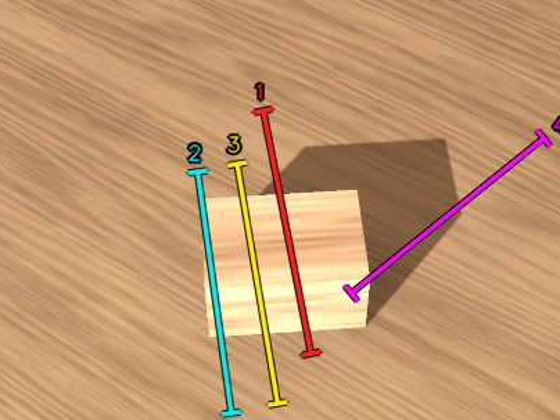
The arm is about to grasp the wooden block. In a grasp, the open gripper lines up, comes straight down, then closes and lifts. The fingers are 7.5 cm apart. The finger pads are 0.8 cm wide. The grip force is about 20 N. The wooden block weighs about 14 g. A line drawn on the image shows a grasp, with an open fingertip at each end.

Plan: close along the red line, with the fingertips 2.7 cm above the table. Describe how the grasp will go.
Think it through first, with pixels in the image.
Open fingertips: (263, 110) and (310, 353)
Way in: clear.
Between the pads: nothing. They close 0.5 cm short of it.
Answer: The fingers miss it, and close on air.
